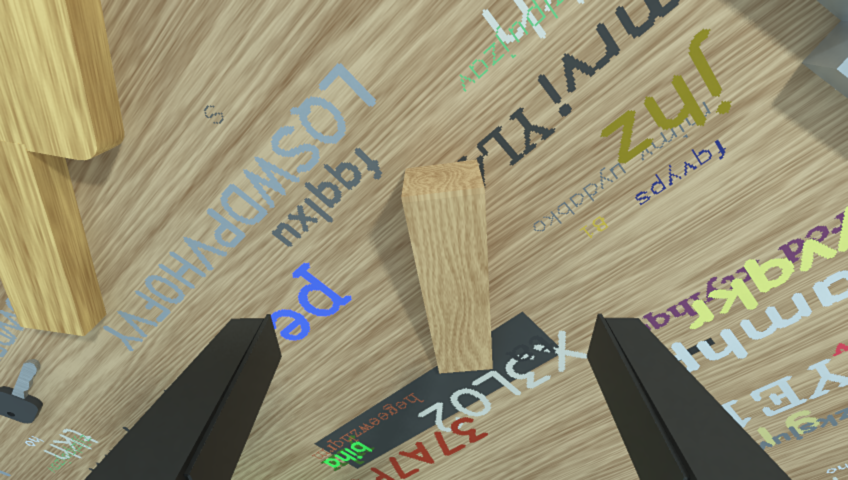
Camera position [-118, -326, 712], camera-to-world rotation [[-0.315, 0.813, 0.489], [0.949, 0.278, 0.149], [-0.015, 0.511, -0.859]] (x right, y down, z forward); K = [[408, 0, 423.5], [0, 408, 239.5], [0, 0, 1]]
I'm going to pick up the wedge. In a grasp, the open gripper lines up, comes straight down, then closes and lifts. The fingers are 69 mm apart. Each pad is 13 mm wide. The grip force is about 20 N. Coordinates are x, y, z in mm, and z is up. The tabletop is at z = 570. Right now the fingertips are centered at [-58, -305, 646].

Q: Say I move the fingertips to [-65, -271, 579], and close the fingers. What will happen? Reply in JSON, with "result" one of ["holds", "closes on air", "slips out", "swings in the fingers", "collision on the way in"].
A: {"result": "collision on the way in"}

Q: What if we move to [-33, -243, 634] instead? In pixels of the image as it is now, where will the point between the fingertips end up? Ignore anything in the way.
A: [603, 415]

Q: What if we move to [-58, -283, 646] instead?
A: [524, 359]
